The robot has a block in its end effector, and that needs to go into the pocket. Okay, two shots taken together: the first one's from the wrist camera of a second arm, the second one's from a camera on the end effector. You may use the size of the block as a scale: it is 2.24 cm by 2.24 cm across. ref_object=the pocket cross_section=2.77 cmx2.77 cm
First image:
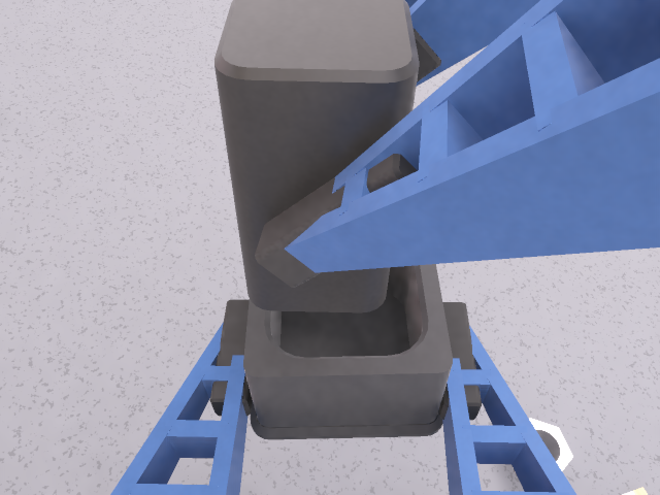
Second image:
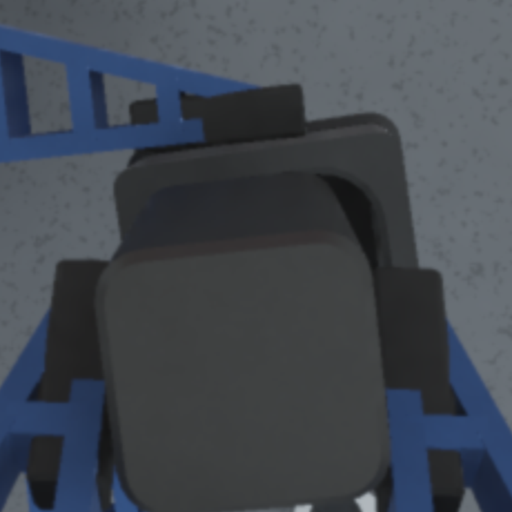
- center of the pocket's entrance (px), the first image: (345, 289)
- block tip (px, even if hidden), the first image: (318, 261)
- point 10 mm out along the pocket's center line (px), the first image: (345, 255)
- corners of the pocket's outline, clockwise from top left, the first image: (275, 236), (410, 233), (427, 351), (267, 355)
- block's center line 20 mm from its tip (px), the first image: (318, 170)
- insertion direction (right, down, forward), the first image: [0.02, 0.65, 0.76]
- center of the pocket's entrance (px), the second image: (274, 293)
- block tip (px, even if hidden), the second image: (245, 274)
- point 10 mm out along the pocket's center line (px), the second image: (272, 309)
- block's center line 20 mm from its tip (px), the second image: (244, 315)
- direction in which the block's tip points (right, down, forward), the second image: [0.06, -0.09, 0.99]
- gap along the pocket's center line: 11.2 mm
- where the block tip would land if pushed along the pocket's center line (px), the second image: (249, 258)
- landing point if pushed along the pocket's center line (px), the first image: (320, 300)

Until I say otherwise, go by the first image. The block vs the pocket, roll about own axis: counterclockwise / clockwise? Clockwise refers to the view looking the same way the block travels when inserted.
clockwise

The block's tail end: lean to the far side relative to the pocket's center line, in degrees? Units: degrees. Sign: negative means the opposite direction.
2

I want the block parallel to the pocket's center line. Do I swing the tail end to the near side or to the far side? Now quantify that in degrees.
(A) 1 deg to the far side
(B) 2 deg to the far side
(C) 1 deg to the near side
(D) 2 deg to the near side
D

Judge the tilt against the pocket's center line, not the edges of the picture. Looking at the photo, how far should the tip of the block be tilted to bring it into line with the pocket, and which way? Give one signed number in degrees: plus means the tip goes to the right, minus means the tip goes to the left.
2°

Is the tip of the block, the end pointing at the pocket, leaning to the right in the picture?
No

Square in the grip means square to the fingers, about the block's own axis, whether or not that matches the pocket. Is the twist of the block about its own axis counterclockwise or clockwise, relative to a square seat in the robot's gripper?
counterclockwise

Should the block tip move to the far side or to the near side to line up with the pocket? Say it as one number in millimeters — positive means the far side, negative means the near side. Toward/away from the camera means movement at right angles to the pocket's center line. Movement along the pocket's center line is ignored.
2.4

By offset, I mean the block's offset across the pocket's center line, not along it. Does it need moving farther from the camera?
Yes.

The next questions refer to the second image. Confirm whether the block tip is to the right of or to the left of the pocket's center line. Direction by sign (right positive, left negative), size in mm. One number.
-3.0

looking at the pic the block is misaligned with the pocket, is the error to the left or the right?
to the left
